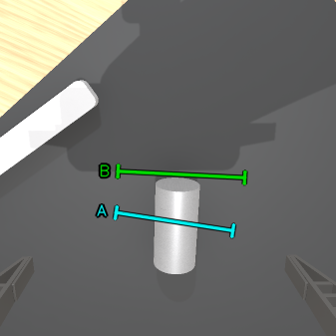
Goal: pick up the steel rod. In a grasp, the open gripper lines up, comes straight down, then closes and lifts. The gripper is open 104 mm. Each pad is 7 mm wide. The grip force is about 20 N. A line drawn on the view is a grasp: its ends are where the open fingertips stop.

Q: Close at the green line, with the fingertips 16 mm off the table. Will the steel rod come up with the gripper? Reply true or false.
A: false
